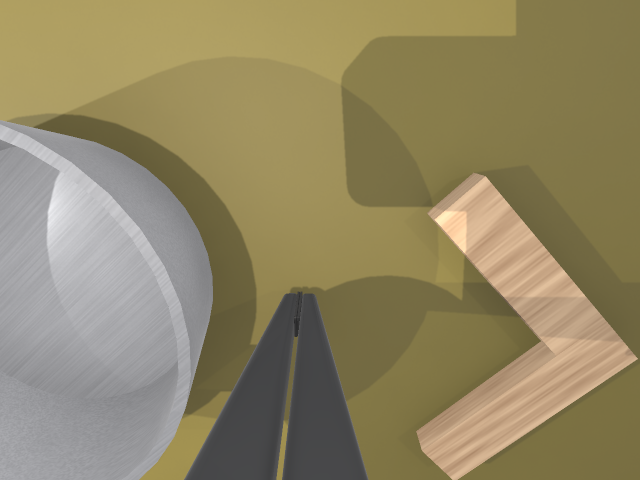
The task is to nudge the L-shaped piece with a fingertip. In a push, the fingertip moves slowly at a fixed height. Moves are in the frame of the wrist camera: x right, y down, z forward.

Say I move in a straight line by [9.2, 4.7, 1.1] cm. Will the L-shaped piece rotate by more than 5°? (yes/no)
yes

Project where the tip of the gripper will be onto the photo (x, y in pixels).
[522, 408]

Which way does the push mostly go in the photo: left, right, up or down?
right

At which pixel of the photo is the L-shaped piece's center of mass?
[517, 341]

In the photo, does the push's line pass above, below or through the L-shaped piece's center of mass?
Below it
